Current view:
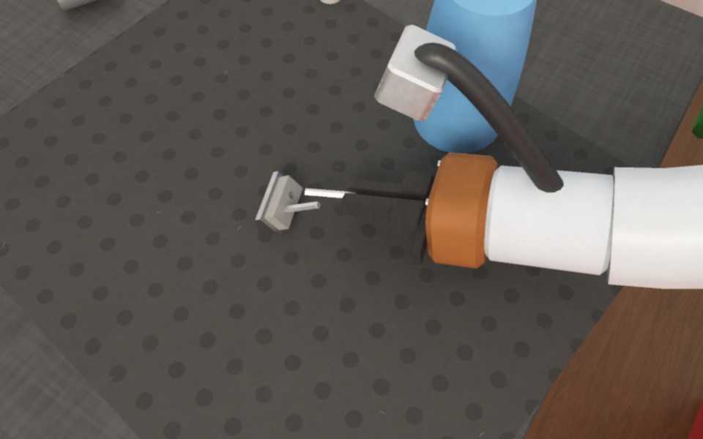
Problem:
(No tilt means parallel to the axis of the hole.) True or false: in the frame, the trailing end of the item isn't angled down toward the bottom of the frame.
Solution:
False
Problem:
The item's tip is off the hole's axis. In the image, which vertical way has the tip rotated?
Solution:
Up
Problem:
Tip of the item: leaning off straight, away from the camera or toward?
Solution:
Toward
